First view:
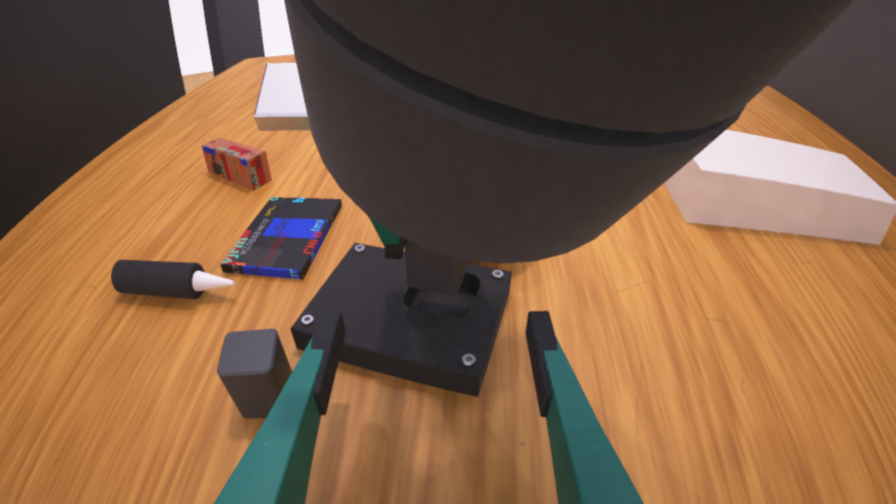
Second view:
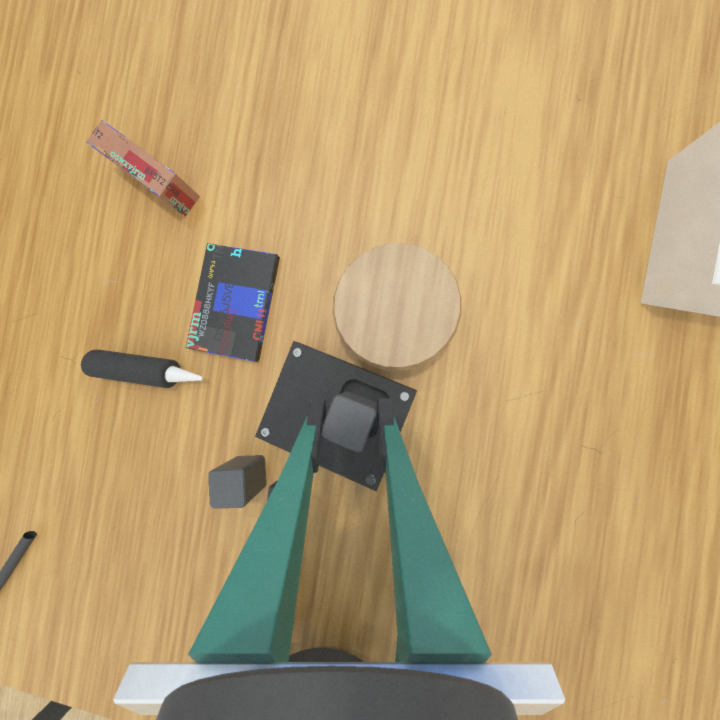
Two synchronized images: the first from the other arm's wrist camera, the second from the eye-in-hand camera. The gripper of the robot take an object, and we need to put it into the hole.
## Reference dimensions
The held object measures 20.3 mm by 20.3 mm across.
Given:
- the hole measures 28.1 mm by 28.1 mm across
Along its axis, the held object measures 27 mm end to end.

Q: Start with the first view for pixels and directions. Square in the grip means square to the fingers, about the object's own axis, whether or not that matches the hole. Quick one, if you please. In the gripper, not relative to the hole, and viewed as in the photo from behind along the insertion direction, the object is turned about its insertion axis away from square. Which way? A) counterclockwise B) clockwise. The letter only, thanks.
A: B

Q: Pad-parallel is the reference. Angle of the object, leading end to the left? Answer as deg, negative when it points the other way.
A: -5.7

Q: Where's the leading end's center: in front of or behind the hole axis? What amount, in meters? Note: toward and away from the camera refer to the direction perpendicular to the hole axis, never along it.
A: in front, 0.0022 m

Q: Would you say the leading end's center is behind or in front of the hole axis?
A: in front

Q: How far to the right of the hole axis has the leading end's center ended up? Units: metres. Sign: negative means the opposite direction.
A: -0.0018

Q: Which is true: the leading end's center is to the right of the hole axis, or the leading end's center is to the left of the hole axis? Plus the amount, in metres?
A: left, 0.0018 m

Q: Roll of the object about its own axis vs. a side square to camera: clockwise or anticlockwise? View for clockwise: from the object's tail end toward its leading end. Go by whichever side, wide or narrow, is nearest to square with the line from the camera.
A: clockwise
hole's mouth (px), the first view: [442, 290]
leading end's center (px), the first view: [438, 275]
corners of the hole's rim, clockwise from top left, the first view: [421, 264], [483, 275], [466, 320], [398, 306]
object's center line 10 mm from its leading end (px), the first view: [437, 255]
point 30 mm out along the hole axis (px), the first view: [442, 230]
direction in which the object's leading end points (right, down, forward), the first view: [0.00, 0.80, 0.60]
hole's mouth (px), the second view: [360, 408]
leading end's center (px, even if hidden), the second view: [355, 414]
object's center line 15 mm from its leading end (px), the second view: [351, 419]
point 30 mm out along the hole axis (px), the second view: [354, 416]
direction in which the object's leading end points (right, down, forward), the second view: [0.10, 0.04, 0.99]
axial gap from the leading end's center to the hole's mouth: 0.0098 m
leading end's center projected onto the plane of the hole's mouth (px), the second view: [357, 412]
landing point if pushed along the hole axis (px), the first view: [438, 294]

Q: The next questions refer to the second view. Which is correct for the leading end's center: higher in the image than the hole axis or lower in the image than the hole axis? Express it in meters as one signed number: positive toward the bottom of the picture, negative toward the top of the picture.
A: 0.0021

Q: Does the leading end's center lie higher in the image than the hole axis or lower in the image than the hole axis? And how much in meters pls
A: lower, 0.0021 m
